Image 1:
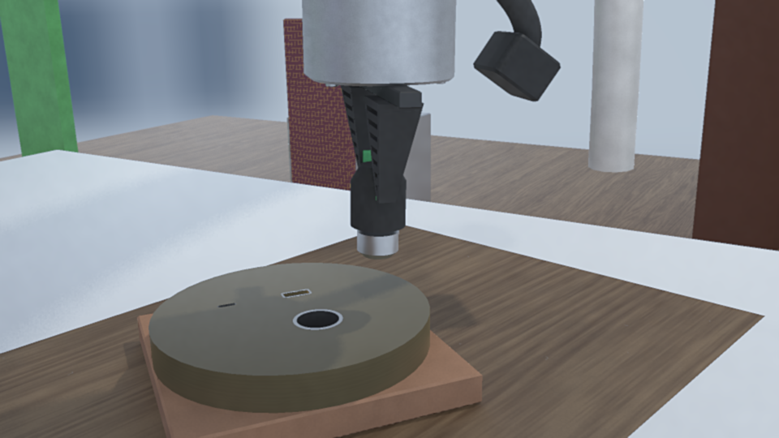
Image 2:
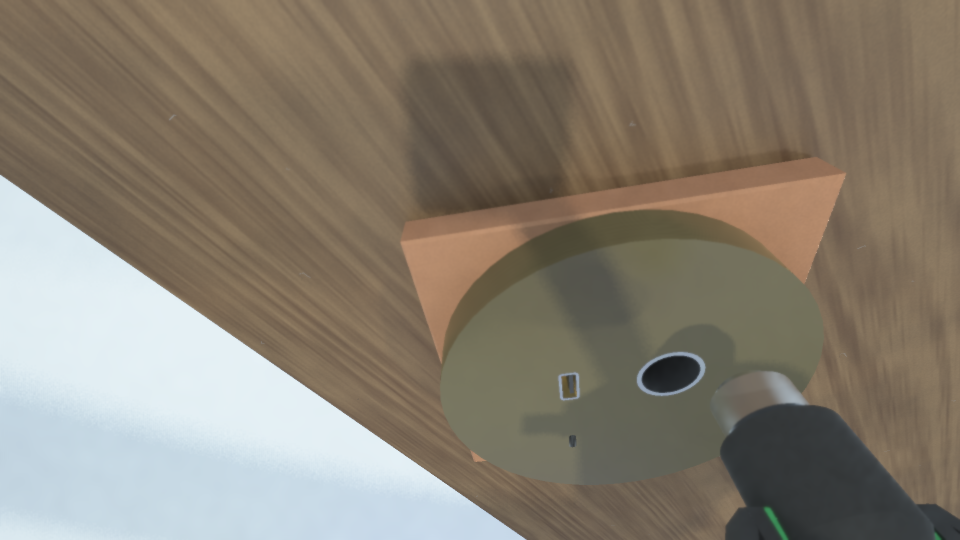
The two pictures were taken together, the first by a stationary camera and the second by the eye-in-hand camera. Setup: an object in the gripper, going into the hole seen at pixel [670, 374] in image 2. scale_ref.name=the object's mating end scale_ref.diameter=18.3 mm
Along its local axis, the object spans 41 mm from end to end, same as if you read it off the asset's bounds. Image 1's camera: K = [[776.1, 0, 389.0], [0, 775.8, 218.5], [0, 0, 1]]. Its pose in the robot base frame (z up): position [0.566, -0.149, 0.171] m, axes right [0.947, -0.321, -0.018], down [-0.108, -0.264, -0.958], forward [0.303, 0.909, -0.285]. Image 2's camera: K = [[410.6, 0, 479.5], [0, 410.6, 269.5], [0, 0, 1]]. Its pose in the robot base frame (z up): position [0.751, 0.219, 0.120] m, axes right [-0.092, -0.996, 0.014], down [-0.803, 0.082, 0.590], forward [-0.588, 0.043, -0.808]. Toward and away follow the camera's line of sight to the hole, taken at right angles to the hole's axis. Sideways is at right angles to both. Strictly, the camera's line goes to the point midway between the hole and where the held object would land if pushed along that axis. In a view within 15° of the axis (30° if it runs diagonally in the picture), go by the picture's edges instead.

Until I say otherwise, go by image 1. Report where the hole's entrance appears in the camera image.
(317, 319)
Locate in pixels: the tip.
(377, 254)
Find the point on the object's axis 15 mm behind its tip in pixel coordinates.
(378, 222)
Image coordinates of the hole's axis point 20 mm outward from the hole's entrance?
(315, 277)
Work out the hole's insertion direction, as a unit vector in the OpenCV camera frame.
[0.02, 0.96, 0.29]
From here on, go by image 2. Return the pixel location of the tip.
(744, 388)
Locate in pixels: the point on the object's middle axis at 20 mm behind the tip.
(798, 468)
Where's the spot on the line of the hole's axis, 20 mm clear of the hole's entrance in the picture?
(696, 428)
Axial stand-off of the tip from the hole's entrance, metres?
0.0274 m
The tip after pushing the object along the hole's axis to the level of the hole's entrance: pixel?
(694, 312)
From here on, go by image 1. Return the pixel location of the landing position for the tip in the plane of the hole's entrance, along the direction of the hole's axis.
(379, 311)
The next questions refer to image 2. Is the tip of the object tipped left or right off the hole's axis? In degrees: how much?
1° left
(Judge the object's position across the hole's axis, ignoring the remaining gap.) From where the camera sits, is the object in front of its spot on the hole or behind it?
in front
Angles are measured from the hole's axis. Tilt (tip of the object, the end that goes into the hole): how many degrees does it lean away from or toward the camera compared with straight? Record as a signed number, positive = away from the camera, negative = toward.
2°
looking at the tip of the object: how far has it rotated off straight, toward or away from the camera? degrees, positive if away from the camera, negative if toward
+2°
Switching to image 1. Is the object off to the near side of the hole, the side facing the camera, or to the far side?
far
